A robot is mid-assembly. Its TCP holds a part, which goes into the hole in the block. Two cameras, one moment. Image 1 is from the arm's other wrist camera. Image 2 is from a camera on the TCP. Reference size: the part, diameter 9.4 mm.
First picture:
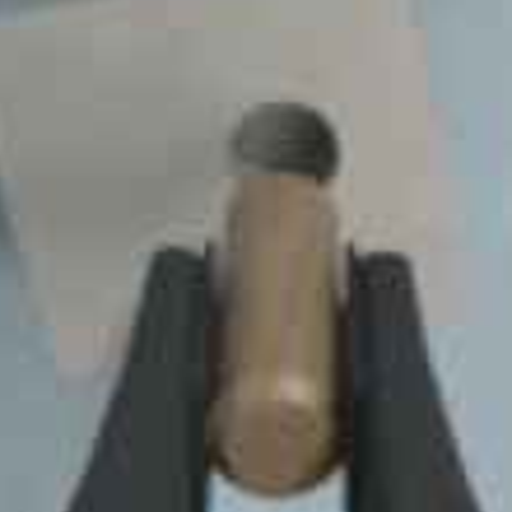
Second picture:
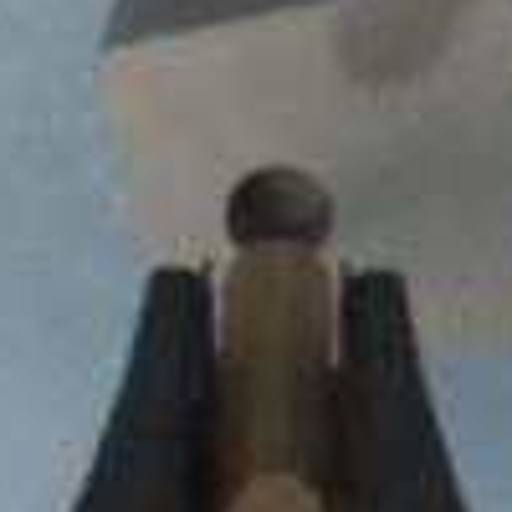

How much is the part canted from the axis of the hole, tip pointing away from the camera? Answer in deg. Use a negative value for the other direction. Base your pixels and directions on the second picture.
0

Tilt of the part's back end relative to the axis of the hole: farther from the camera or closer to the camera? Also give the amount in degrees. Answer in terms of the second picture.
0 deg

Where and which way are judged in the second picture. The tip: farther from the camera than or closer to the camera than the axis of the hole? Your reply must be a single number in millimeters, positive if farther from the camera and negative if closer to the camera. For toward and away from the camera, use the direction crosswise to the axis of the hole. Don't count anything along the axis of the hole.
0.1

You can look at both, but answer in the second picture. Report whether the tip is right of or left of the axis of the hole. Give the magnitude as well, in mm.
0.0 mm
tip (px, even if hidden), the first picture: (281, 219)
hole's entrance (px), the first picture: (283, 154)
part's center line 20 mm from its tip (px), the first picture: (279, 325)
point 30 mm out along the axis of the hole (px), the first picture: (280, 297)
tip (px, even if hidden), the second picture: (277, 285)
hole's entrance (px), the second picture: (279, 216)
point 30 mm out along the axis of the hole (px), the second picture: (275, 362)
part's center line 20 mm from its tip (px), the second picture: (275, 393)
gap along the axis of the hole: 15.1 mm
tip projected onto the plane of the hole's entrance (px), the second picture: (278, 217)
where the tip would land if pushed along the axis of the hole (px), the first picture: (283, 153)
